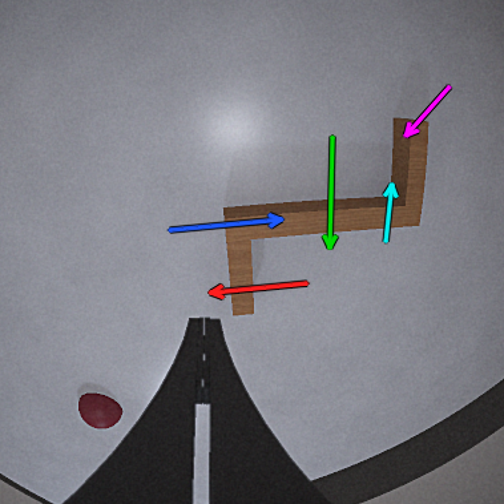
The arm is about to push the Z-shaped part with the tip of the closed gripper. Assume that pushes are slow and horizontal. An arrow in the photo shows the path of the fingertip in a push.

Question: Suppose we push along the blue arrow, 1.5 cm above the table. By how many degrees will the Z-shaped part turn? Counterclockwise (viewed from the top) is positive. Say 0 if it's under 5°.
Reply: 0
